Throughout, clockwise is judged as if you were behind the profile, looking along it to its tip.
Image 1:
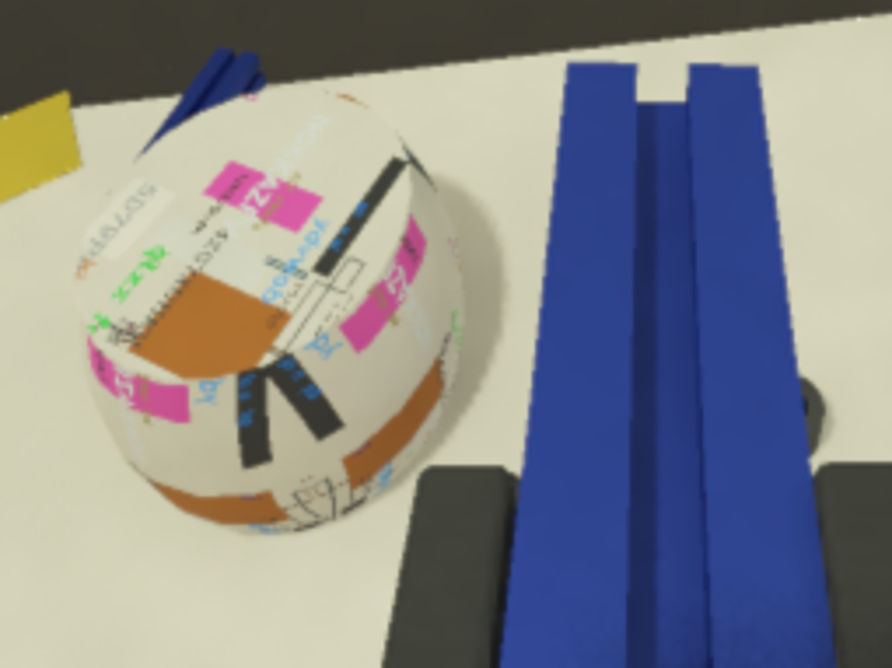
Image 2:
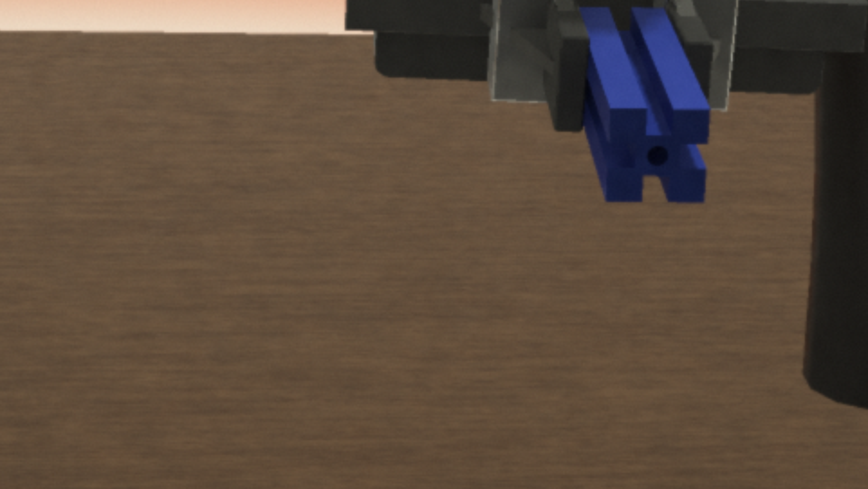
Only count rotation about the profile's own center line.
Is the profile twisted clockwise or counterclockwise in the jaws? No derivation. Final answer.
clockwise
